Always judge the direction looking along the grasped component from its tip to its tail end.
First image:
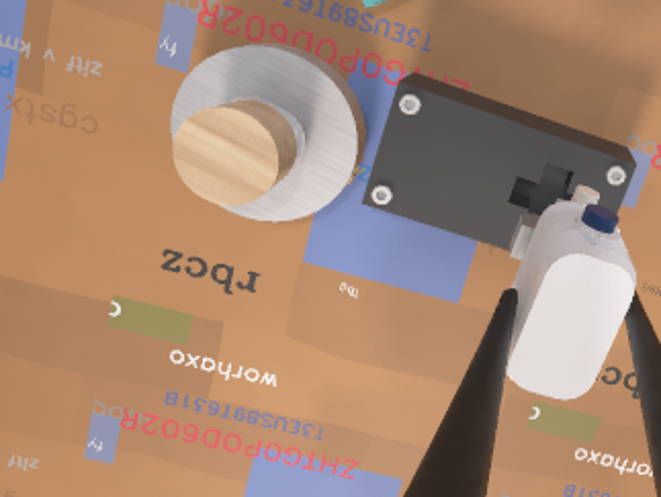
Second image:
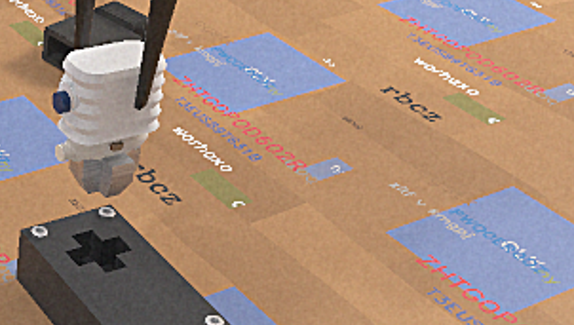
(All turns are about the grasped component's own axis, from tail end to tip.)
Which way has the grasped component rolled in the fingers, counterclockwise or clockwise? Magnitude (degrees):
counterclockwise, 22°
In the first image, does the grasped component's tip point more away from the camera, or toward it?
away
